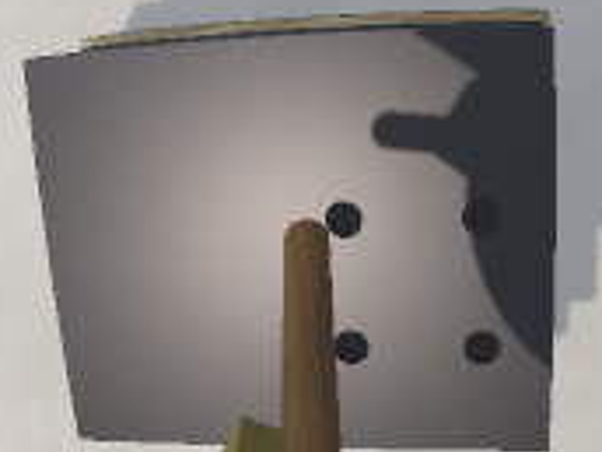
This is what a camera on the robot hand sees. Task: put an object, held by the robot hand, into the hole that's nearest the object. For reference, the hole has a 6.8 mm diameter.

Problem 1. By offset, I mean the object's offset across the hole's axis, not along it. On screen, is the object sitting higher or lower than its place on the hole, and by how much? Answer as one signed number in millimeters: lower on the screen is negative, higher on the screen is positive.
+6.3 mm

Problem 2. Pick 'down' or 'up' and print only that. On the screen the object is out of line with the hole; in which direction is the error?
up

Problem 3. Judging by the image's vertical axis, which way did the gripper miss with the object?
Up

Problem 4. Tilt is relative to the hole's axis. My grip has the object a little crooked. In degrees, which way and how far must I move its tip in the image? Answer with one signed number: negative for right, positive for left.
-10°

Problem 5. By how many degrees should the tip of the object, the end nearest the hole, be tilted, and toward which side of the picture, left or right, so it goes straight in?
10° to the right

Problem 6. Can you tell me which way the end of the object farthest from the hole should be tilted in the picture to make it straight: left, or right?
Left

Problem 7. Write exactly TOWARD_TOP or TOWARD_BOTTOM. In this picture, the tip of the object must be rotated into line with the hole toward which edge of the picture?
TOWARD_BOTTOM
